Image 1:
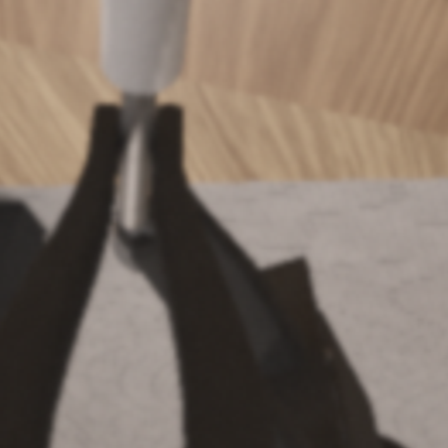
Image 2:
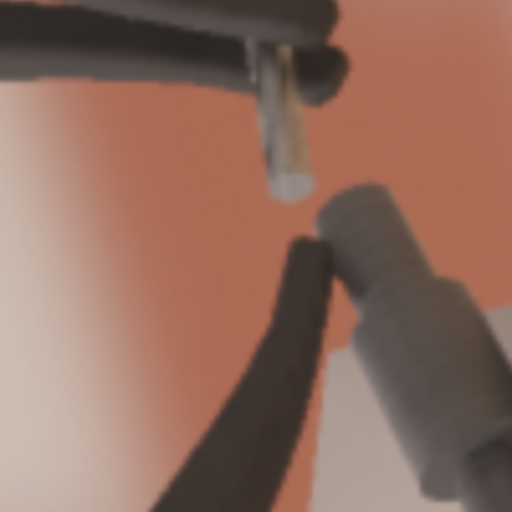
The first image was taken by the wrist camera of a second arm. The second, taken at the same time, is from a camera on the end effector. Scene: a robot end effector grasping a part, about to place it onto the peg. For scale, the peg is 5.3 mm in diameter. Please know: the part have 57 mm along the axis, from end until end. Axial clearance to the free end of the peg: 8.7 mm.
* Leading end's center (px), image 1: (156, 204)
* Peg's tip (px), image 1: (132, 215)
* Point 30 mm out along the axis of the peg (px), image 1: (128, 281)
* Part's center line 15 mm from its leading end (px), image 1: (150, 221)
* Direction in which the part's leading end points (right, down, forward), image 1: [0.11, -0.26, -0.96]
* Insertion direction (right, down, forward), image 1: [0.08, -0.49, -0.87]
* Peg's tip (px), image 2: (291, 187)
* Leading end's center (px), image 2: (353, 211)
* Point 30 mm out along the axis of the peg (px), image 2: (326, 401)
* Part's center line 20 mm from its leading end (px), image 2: (425, 347)
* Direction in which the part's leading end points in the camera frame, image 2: [-0.43, -0.75, 0.50]
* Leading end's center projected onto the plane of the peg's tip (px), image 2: (342, 152)
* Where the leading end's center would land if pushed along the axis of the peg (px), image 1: (158, 183)
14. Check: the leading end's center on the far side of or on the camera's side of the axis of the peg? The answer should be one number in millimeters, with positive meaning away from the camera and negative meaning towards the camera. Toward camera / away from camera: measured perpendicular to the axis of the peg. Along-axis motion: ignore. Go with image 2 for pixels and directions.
-4.7
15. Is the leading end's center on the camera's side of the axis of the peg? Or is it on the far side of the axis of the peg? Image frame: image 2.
Camera's side
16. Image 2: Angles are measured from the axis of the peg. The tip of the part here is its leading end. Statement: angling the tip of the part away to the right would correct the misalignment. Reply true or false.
true
